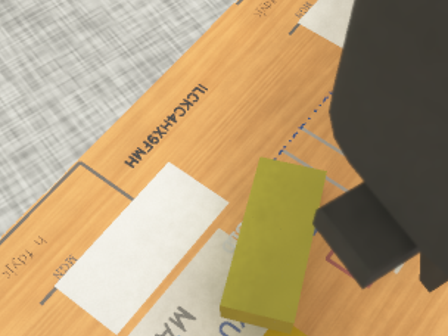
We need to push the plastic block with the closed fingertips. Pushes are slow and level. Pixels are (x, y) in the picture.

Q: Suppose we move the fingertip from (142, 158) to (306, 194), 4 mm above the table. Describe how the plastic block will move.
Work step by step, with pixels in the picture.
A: In the picture, it goes mostly right.
The center of mass is at (274, 242).
The push's line passes above the center of mass.
Pushing right, above the center of mass, turns it clockwise.
Answer: It slides, and turns clockwise by about 35° (seen from above).
